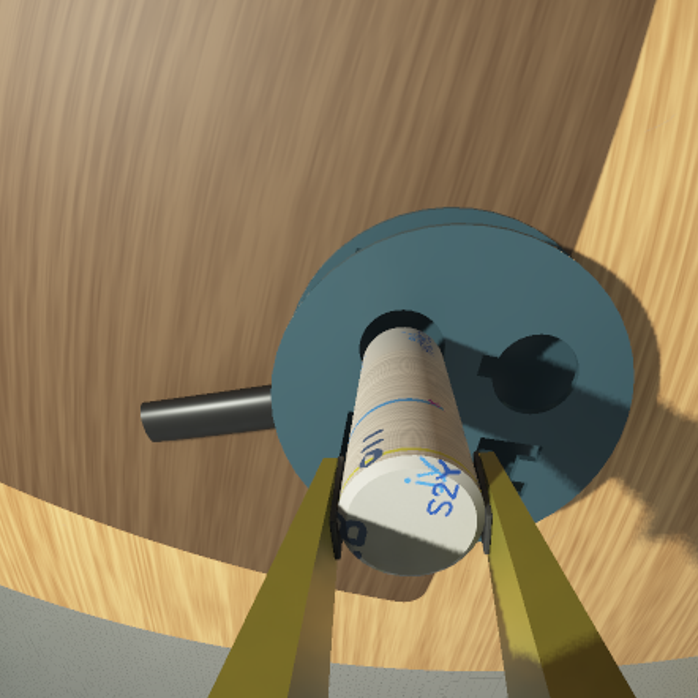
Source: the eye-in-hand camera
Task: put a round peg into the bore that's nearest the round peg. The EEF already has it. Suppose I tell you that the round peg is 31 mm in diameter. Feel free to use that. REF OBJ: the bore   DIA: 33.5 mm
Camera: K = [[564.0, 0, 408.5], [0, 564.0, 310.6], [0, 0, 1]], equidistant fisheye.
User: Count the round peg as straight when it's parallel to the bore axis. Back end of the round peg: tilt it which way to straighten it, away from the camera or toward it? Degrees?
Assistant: Away from the camera, 8°
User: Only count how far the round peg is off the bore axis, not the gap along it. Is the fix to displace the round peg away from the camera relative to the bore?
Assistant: No
